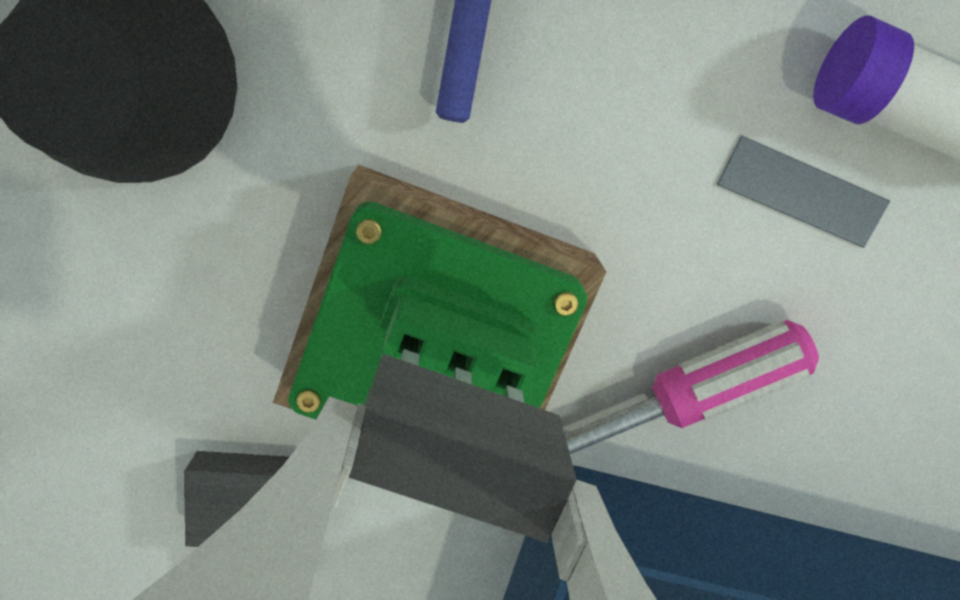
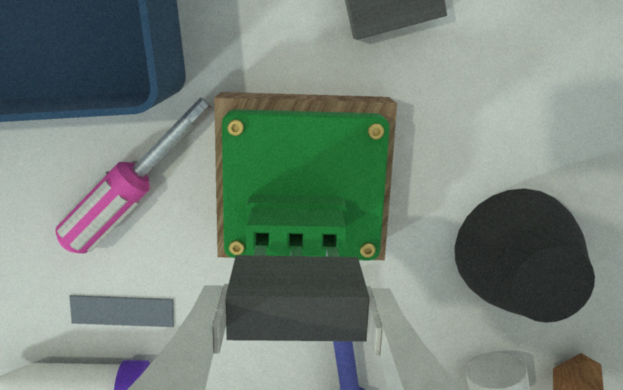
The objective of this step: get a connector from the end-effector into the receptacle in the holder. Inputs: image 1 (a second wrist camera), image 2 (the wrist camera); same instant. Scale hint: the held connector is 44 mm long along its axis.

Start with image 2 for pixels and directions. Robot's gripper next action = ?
Move the connector 0.5 mm toward the viewer. Then slide it straight in.
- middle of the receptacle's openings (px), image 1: x=460, y=365
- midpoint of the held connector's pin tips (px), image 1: x=460, y=377
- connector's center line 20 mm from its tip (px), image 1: x=460, y=416
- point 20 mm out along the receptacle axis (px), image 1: x=460, y=401
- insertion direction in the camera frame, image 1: [-0.03, -0.30, 0.95]
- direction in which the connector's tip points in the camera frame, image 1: [-0.02, -0.30, 0.96]
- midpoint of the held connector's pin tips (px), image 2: x=296, y=251
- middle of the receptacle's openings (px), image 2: x=296, y=240
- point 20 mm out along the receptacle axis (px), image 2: x=296, y=264
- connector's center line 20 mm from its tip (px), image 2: x=296, y=277
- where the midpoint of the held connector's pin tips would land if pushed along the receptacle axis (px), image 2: x=296, y=242
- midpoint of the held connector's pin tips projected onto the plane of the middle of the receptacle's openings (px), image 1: x=460, y=362
